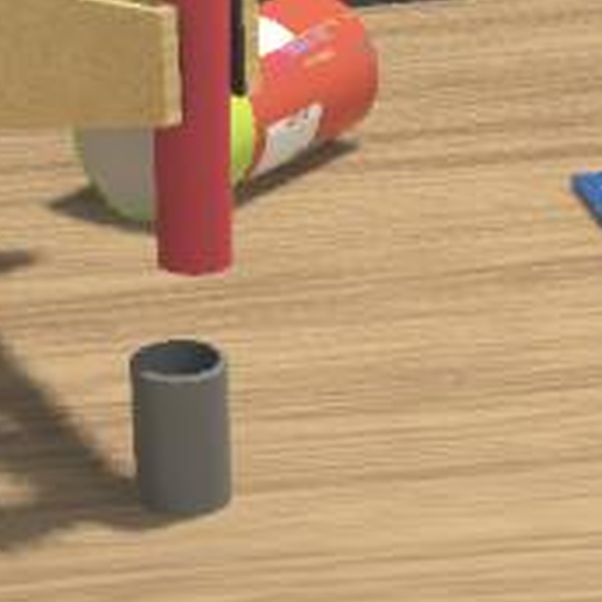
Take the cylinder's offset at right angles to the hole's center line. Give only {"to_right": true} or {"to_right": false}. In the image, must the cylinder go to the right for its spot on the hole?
{"to_right": false}

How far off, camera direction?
6.7 mm too far from the camera.

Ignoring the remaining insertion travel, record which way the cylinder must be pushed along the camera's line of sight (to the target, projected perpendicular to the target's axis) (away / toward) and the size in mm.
Toward, 6.7 mm
